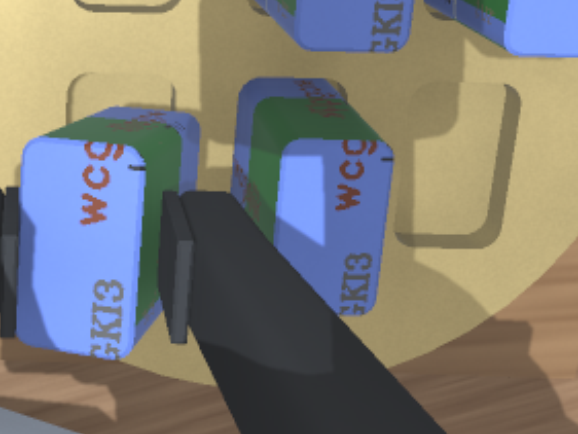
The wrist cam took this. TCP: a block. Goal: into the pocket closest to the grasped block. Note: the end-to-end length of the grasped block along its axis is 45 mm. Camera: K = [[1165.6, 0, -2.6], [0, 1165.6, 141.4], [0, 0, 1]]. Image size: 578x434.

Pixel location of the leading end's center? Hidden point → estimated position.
(144, 195)
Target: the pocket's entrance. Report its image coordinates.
(118, 157)
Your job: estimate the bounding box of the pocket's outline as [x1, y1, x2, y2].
[61, 71, 177, 240]
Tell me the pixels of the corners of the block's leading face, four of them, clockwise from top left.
(104, 108), (198, 117), (185, 283), (93, 271)
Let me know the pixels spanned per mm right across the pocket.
5.0
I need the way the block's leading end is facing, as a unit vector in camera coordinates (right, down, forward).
[0.34, -0.13, 0.93]
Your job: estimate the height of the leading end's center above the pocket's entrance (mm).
22.7
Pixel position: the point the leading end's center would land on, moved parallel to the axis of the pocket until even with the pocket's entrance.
(134, 157)
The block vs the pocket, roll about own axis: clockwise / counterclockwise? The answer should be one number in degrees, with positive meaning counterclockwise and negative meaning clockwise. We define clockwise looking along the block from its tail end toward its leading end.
0
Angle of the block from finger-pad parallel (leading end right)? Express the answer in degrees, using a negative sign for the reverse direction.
+18
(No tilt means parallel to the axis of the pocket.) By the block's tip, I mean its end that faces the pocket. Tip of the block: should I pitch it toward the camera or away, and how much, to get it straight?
Toward, 13°
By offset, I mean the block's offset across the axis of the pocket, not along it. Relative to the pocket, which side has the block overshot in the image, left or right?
Right
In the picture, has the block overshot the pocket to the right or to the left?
It has overshot to the right.
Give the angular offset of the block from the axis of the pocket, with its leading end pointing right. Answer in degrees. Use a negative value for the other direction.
+15
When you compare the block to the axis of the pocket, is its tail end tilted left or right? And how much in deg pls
15° left
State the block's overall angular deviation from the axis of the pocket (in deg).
20
